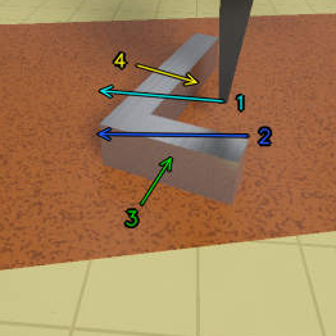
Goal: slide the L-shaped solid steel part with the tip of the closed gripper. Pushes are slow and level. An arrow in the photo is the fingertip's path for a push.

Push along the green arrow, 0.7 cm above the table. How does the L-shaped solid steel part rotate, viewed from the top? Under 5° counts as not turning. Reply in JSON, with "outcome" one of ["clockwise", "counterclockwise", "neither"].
{"outcome": "neither"}
